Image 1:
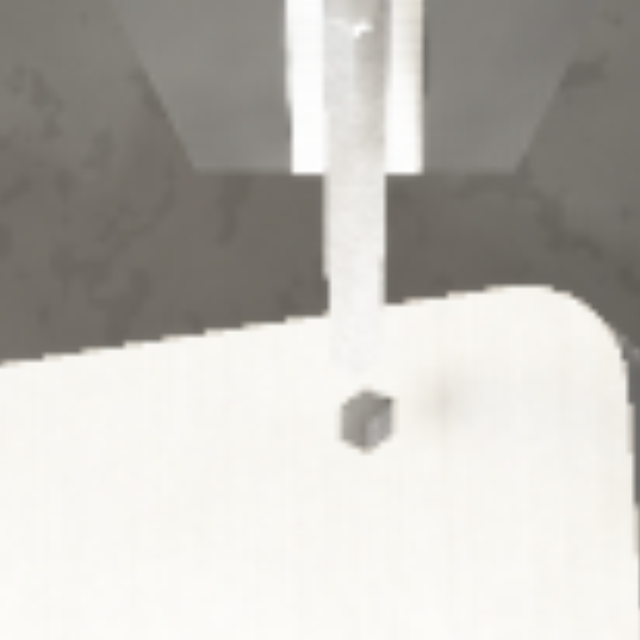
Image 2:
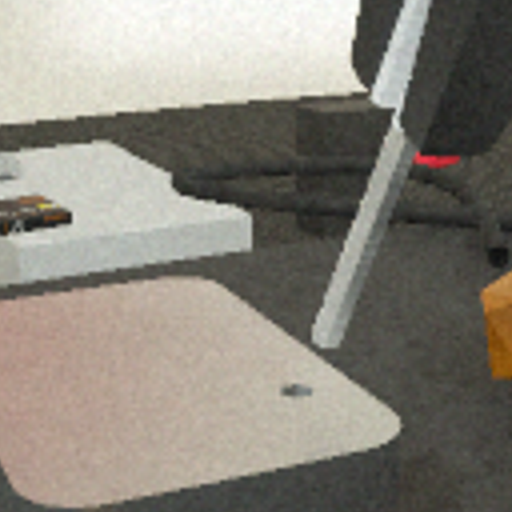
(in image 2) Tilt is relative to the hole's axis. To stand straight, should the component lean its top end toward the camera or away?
away
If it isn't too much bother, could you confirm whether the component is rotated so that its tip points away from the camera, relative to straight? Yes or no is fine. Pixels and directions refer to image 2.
Yes
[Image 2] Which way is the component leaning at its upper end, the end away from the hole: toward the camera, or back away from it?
Toward the camera
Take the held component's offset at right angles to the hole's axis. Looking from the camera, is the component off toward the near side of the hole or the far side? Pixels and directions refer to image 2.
Near side
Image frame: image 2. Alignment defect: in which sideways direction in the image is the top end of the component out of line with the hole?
Right
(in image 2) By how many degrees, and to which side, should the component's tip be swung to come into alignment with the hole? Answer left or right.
17 degrees, right
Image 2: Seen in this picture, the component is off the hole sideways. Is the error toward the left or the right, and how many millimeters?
Toward the right, 3.5 mm
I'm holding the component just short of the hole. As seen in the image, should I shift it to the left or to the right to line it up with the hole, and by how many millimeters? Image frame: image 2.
To the left, 3.5 mm
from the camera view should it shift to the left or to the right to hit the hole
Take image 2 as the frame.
to the left
